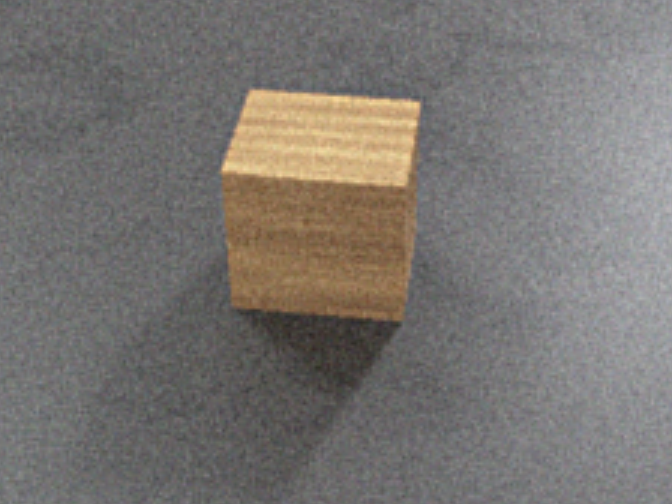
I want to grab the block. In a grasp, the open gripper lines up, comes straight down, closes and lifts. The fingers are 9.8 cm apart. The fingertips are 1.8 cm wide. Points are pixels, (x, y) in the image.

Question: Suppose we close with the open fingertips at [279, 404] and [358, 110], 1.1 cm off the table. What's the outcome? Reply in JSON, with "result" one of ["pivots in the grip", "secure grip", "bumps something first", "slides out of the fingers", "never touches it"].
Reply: {"result": "secure grip"}
